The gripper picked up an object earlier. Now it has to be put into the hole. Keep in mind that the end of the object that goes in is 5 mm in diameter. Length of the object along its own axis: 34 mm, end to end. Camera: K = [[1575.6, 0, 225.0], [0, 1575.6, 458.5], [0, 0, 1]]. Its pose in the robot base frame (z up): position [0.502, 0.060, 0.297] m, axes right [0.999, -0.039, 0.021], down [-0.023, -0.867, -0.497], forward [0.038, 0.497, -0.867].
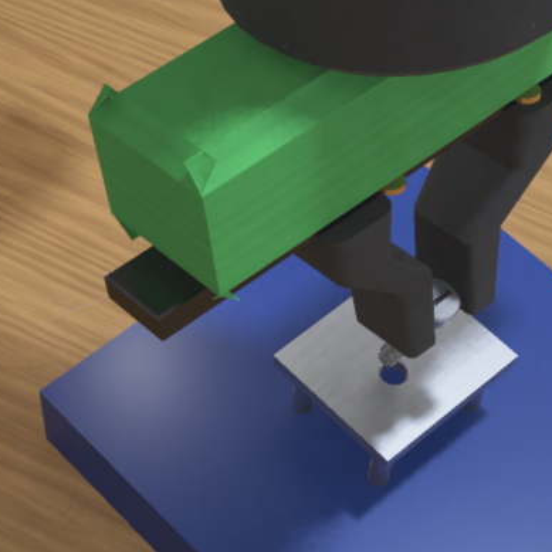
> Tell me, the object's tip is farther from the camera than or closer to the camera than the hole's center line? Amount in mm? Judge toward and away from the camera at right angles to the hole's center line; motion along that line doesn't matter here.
farther, 1 mm

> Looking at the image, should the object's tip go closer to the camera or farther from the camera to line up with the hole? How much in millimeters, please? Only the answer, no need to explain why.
closer, 1 mm

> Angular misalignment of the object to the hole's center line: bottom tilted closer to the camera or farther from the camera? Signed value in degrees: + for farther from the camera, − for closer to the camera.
11

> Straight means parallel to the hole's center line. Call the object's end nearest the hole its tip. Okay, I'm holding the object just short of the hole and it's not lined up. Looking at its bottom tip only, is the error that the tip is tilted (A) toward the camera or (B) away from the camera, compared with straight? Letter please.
B

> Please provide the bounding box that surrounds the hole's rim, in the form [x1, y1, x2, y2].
[380, 360, 408, 383]

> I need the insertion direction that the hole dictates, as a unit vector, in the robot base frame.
[0.00, 0.00, -1.00]

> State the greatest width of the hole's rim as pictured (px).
28 px

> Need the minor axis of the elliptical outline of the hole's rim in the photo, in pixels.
23 px

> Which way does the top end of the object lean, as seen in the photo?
Right

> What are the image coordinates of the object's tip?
x=387, y=356

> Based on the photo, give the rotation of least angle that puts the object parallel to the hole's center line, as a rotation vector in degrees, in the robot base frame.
[-13, -11, 0]

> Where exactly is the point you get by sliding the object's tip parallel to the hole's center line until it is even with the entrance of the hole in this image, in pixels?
x=385, y=368

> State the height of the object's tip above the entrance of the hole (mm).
5 mm

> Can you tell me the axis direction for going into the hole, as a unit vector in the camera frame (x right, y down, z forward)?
[-0.02, 0.50, 0.87]

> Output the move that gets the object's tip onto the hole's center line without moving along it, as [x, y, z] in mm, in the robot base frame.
[1.9, -1.0, 0.0]

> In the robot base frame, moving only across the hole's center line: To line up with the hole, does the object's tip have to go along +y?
no

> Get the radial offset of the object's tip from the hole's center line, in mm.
2 mm
